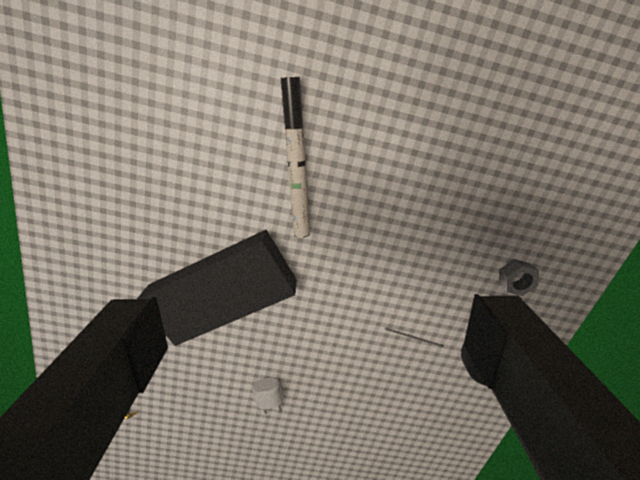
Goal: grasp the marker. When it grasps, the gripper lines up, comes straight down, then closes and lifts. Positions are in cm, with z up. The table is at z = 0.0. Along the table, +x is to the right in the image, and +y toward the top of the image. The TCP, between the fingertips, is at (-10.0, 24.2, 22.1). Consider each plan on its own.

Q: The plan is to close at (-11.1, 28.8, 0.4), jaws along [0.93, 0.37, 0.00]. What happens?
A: It's held firmly, and lifts cleanly.

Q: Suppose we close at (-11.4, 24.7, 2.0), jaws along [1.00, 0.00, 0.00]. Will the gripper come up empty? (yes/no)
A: yes

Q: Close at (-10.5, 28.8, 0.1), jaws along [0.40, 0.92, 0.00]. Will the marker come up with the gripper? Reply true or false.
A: false

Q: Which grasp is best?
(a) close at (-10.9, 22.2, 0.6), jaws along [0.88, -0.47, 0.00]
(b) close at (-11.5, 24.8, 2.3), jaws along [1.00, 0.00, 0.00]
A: (a)

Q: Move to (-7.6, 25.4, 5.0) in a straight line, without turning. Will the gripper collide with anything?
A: No

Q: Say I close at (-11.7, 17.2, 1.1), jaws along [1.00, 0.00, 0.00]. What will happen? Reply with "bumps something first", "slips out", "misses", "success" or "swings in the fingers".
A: bumps something first

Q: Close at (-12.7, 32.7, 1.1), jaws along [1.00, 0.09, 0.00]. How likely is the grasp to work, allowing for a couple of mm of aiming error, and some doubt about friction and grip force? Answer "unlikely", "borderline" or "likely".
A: borderline

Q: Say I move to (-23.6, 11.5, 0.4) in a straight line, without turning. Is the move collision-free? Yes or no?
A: No
